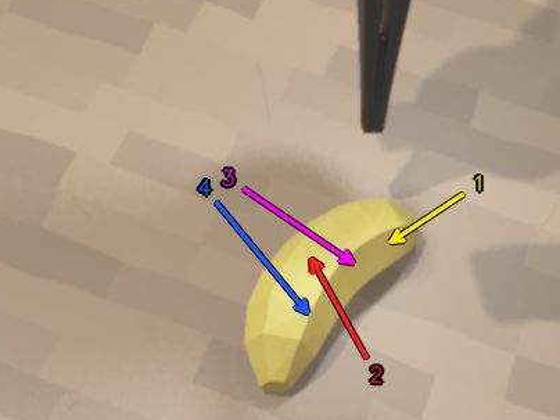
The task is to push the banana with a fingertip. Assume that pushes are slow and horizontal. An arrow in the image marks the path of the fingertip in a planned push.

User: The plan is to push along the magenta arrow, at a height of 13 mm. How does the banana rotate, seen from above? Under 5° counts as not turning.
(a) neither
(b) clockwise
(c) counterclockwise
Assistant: b
